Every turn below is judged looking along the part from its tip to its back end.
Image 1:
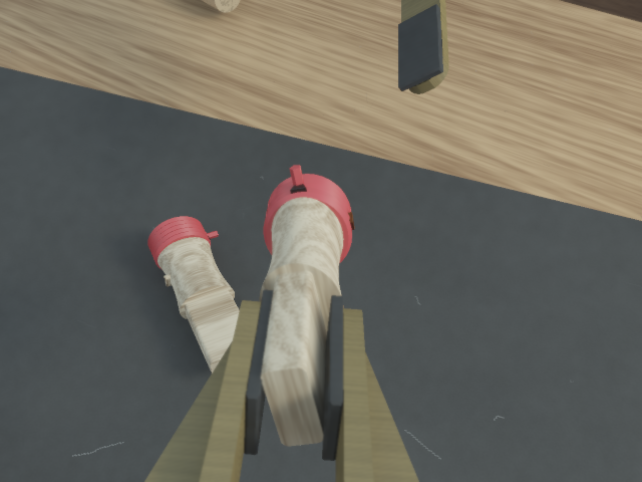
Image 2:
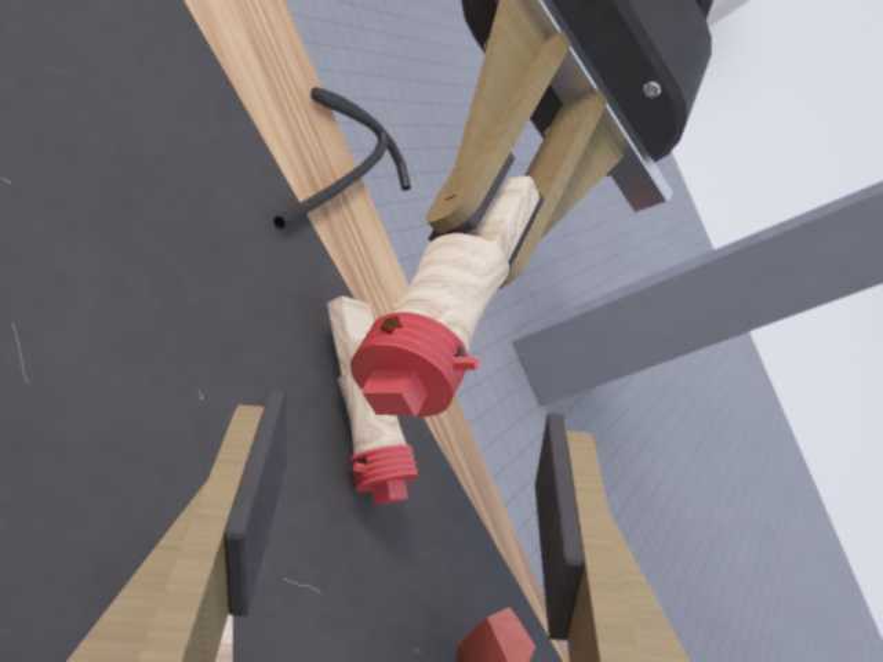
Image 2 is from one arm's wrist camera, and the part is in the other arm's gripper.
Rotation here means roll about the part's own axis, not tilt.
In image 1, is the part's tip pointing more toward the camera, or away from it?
Away
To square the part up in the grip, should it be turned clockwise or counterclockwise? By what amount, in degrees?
Counterclockwise, 15.4 deg
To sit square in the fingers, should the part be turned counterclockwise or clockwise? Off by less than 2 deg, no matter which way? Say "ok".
Counterclockwise
